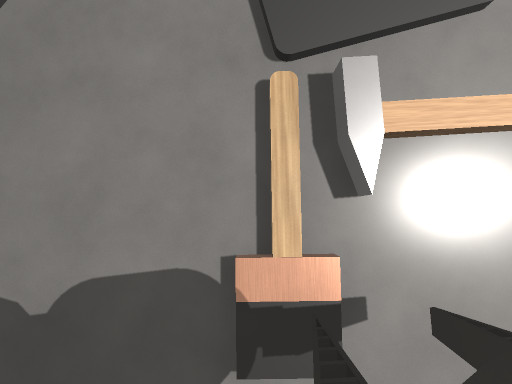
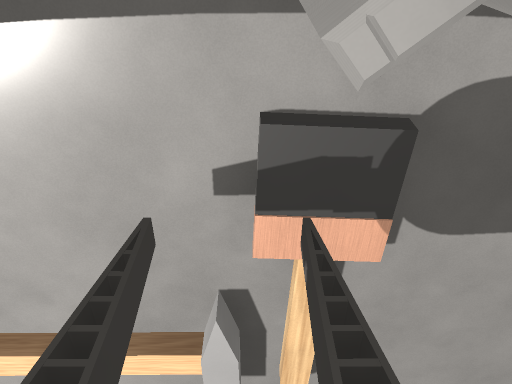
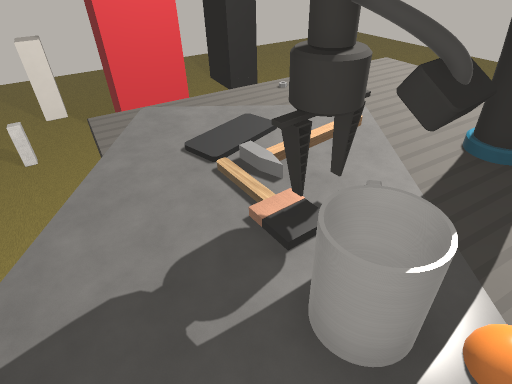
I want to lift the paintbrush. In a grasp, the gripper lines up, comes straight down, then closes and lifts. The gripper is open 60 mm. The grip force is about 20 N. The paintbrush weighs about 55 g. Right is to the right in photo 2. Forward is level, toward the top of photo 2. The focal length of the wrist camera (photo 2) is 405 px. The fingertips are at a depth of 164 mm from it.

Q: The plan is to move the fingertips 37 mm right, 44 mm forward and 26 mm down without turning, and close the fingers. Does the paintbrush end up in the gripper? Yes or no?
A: No
